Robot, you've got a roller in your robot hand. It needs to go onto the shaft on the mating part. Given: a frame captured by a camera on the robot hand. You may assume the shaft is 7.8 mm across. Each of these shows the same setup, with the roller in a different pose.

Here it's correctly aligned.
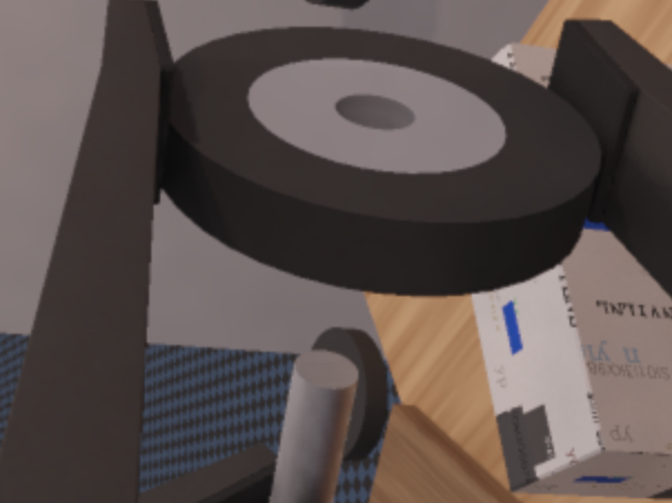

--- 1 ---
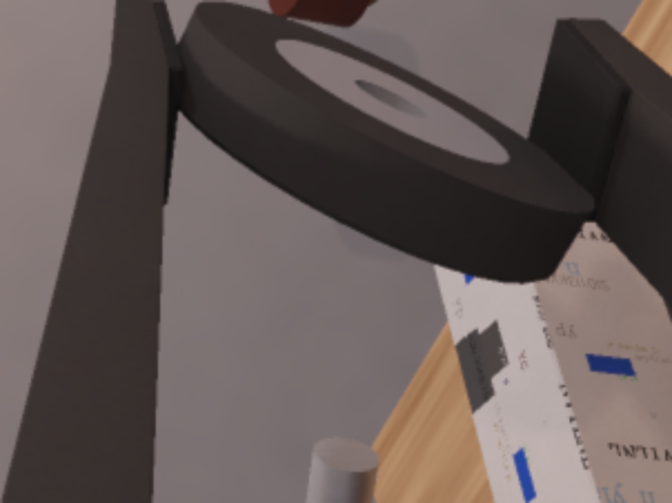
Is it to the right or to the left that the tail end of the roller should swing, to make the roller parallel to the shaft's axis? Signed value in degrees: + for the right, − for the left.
-20
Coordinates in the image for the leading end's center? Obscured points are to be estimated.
(352, 169)

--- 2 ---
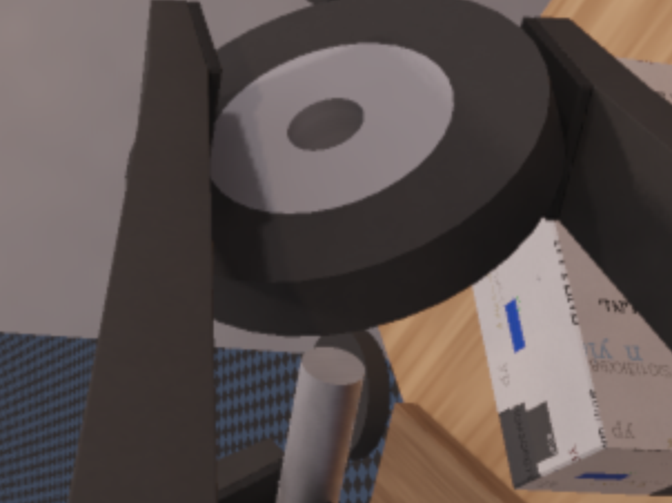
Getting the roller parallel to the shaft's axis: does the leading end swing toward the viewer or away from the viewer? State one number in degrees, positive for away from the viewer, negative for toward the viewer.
-17
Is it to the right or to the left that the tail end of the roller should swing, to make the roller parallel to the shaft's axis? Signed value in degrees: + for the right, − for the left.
23
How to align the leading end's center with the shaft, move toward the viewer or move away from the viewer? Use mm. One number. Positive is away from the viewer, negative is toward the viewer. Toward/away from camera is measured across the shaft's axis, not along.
2
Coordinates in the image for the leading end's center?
(348, 182)

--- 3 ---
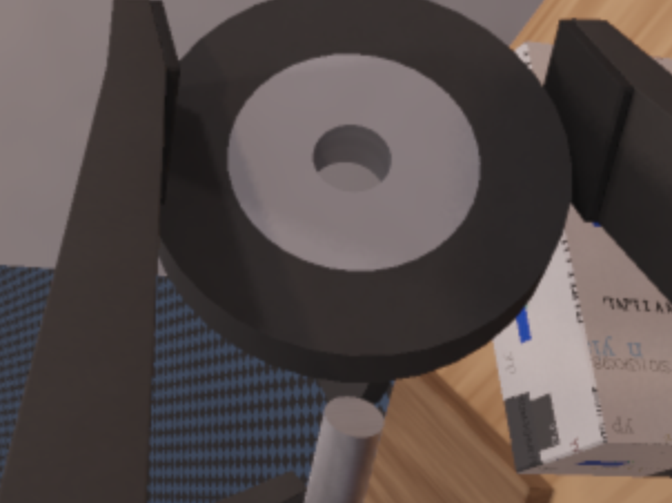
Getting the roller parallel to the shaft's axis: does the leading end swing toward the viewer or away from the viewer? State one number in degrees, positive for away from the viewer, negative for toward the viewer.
-30
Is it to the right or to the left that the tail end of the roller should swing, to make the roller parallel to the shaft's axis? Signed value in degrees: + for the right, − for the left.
1
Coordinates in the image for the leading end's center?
(346, 194)

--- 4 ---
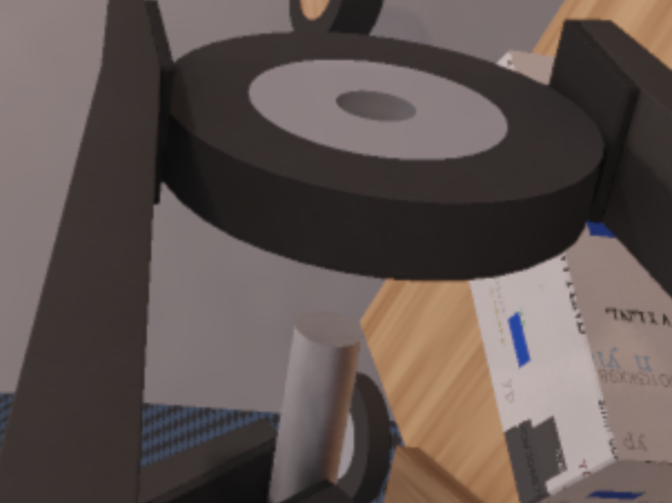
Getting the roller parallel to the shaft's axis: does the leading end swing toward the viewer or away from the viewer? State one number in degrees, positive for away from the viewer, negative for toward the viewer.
0
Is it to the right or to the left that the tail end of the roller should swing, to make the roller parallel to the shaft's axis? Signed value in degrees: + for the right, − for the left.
0
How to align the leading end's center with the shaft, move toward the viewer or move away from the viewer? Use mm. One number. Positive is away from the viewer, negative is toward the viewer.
-4
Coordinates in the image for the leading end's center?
(363, 179)
